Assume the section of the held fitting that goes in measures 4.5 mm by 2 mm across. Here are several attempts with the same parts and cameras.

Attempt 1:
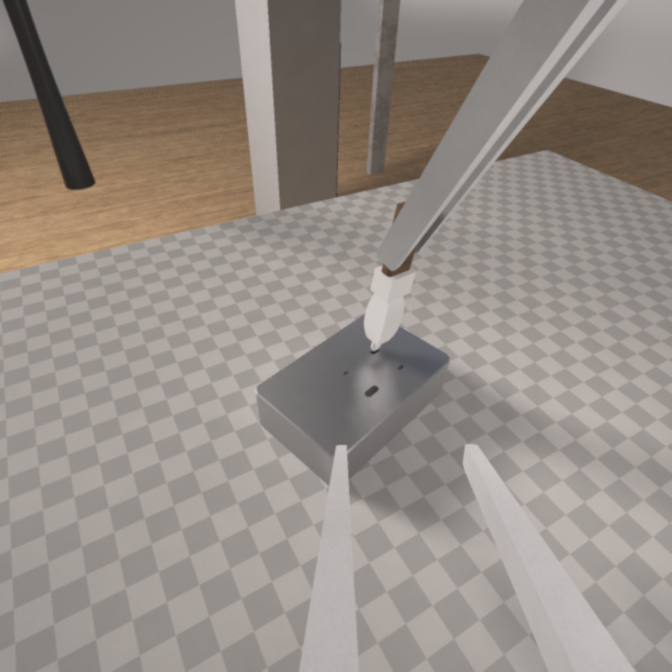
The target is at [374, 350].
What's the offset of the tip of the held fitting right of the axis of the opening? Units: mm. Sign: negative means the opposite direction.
0
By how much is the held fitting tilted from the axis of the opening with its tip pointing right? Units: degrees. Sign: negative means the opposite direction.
-6
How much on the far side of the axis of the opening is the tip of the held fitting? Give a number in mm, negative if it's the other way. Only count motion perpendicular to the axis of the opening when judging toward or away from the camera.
0
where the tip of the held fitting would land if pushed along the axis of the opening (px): [374, 350]
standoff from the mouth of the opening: 1 mm

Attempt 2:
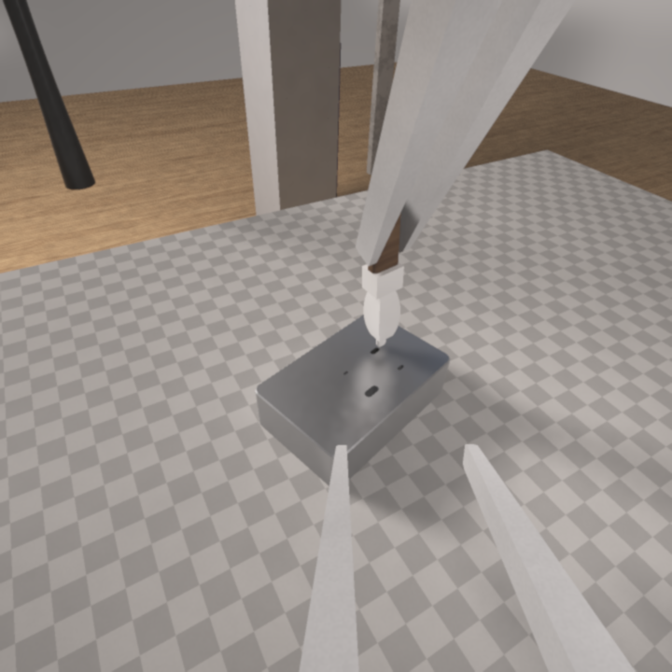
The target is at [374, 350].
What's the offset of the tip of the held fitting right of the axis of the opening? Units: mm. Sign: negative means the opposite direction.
2
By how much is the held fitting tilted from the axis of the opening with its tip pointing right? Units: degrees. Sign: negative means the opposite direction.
4
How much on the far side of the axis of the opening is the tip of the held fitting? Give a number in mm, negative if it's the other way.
3
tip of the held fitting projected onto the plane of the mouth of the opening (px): [380, 347]
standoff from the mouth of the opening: 1 mm

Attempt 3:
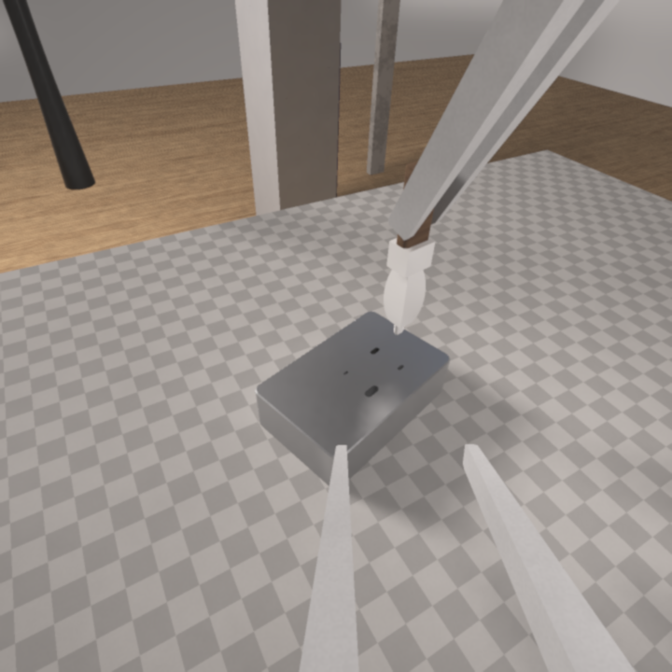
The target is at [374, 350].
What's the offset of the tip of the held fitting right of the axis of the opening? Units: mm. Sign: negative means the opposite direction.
8
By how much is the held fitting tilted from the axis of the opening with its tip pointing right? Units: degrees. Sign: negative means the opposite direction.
0
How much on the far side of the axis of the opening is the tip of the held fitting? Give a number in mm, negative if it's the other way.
-5
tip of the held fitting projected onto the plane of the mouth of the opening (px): [393, 362]
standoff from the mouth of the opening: 16 mm
